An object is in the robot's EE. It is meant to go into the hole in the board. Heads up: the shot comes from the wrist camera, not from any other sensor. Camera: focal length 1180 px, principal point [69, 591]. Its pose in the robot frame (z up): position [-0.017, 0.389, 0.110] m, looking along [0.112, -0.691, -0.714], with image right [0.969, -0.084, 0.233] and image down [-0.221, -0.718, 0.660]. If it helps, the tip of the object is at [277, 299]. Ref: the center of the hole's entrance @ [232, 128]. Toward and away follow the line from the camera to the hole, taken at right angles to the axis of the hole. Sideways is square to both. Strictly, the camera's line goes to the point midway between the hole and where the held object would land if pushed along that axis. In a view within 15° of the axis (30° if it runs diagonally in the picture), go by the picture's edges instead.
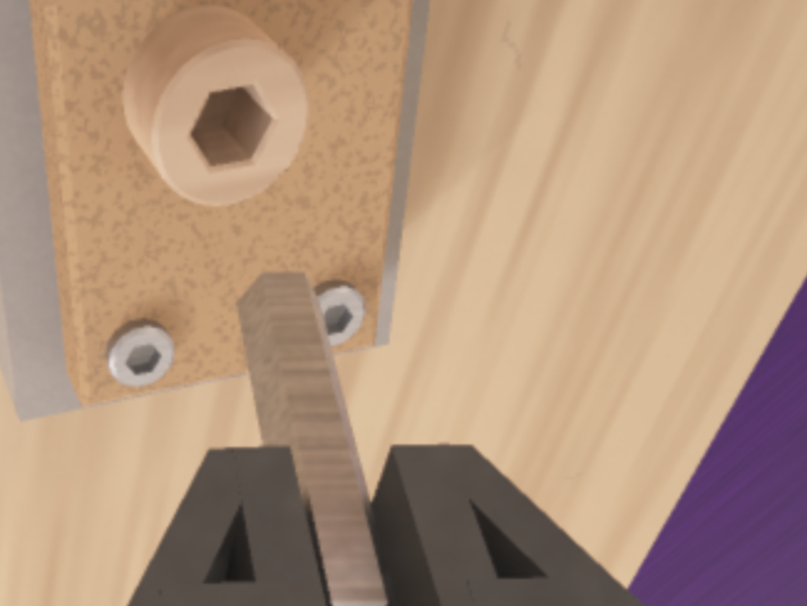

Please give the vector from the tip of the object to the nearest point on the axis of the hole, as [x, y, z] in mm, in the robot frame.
[0.3, 8.3, 0.0]
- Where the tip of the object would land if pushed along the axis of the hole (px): [228, 233]

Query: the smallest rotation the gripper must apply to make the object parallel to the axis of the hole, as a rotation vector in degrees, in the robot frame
[-7, 13, 0]

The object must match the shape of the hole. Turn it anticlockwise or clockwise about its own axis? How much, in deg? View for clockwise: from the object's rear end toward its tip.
4.1 degrees anticlockwise

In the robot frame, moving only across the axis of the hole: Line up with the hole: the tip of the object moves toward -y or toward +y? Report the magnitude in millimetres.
8.3 mm +y
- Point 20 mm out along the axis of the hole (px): [341, 252]

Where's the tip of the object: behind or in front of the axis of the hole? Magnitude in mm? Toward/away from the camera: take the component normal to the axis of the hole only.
6.6 mm behind

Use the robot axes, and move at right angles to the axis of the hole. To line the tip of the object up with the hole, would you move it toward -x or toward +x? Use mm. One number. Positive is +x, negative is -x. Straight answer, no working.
0.3
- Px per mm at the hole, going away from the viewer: 12.1

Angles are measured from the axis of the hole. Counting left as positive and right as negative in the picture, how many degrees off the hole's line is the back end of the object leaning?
14.2°

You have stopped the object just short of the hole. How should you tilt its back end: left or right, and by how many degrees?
Right, 14.2°
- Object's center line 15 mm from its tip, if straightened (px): [363, 415]
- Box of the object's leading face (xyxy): [237, 268, 316, 329]
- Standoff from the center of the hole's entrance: 10.6 mm
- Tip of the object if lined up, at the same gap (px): [285, 188]
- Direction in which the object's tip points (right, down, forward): [-0.02, -0.77, 0.64]
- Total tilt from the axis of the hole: 14.3 degrees
